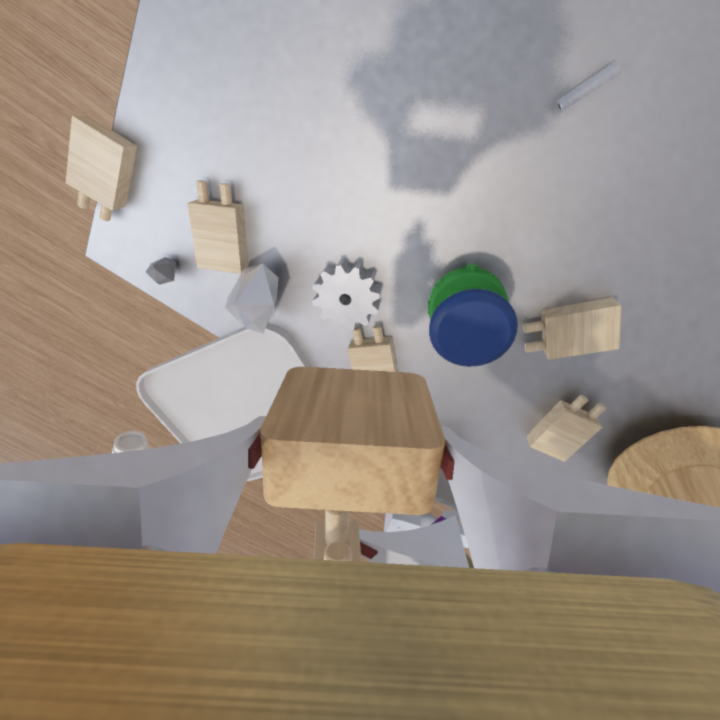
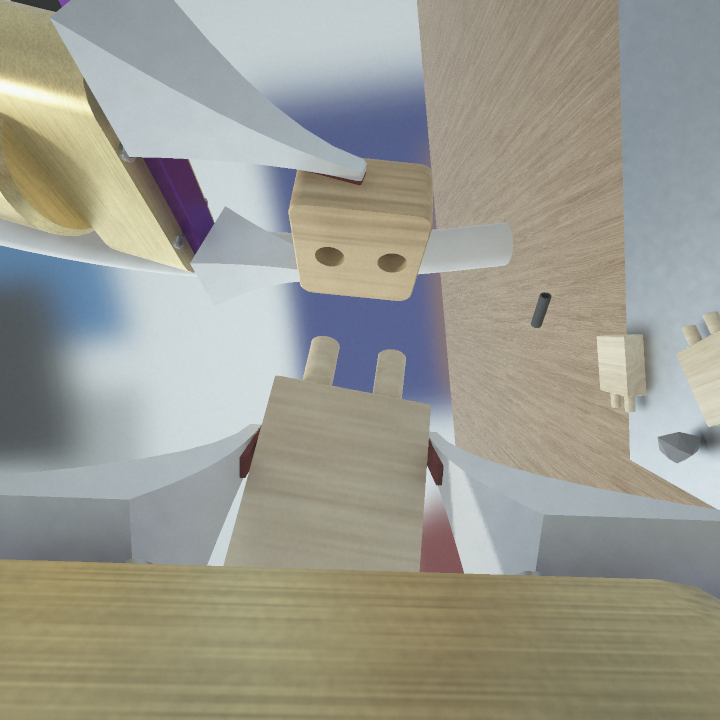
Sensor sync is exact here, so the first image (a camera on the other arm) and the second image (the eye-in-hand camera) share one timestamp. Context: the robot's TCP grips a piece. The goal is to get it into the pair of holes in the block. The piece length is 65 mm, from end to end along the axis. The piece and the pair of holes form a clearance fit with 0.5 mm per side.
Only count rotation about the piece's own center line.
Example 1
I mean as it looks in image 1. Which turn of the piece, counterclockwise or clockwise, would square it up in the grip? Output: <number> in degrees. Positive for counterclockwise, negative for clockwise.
-5

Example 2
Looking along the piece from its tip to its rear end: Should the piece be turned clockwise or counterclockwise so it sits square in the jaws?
clockwise

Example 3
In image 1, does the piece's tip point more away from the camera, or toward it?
toward

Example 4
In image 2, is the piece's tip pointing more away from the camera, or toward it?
away
